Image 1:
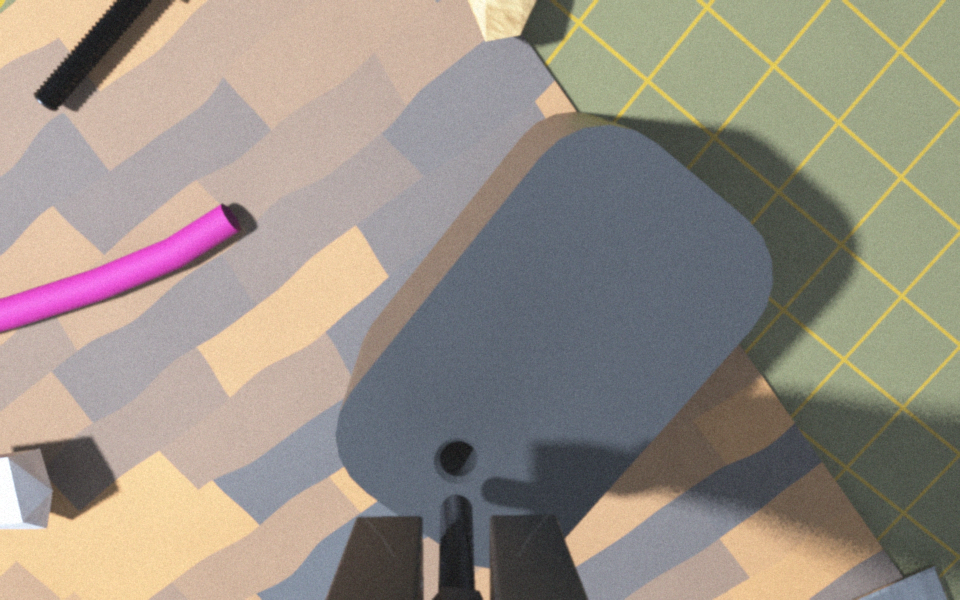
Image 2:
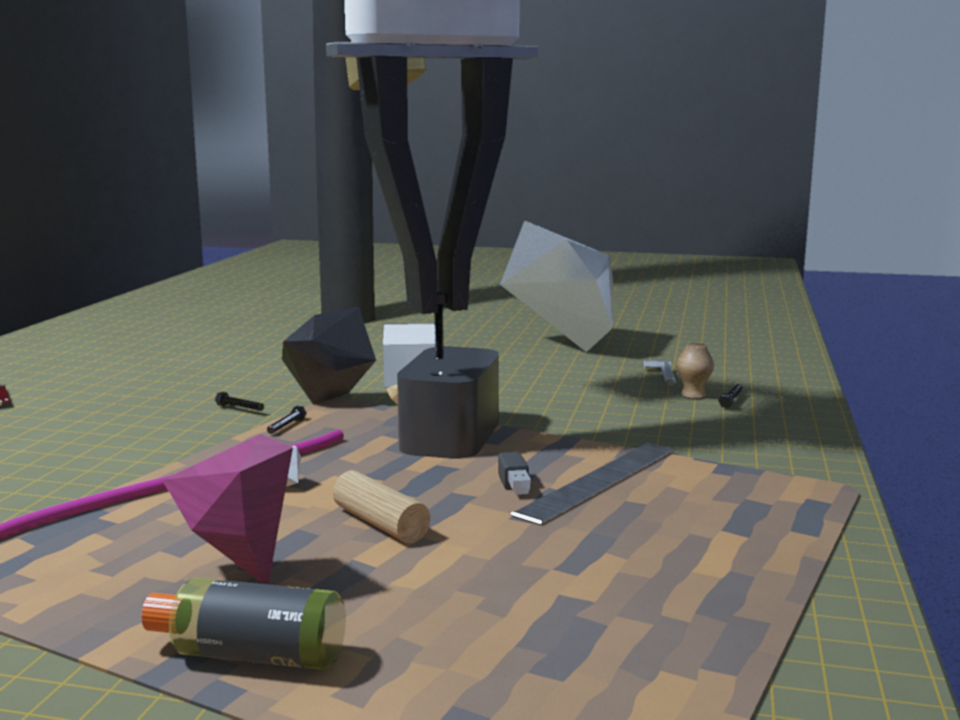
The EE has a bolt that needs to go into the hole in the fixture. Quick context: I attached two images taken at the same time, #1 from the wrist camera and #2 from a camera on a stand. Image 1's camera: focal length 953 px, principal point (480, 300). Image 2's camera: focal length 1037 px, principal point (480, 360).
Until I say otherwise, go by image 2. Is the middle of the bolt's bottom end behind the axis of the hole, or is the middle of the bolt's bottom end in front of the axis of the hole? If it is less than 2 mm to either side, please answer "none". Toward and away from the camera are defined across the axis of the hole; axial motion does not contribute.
in front
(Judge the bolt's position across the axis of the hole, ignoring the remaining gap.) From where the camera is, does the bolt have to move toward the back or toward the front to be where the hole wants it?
back
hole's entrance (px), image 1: (458, 461)
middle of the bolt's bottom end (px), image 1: (456, 508)
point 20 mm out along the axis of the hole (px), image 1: (459, 518)
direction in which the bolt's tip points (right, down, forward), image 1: [-0.03, -0.24, 0.97]
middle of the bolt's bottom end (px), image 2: (439, 358)
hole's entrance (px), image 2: (437, 373)
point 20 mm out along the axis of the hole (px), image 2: (436, 336)
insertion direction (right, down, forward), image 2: [0.00, 0.97, 0.26]
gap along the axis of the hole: 9.1 mm
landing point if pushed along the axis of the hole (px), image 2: (439, 375)
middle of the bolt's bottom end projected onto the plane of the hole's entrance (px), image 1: (456, 483)
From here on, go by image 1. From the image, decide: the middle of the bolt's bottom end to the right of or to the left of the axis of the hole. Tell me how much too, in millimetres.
0.4 mm left
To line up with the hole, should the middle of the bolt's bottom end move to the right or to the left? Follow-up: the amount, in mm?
0.4 mm right
